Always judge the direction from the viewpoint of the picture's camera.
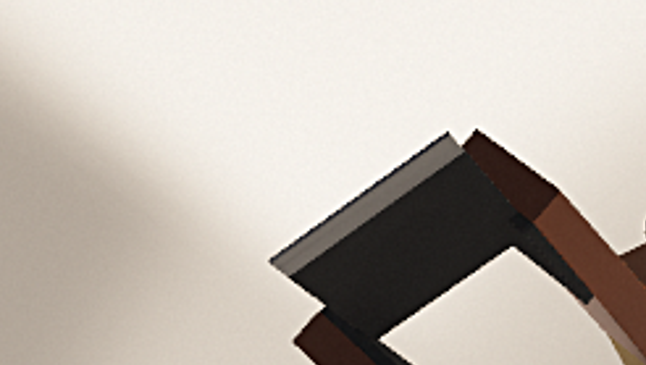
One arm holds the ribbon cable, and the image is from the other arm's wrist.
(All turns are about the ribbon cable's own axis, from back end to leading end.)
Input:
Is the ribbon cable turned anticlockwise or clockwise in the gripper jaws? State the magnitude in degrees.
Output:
16.7° clockwise
